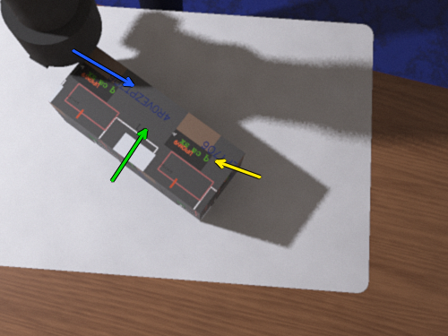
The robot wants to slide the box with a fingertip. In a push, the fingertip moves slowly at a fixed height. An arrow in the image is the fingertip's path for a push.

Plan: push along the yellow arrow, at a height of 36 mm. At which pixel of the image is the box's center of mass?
(148, 136)

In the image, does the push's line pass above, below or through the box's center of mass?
Through it

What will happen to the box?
It slides along with almost no turn.
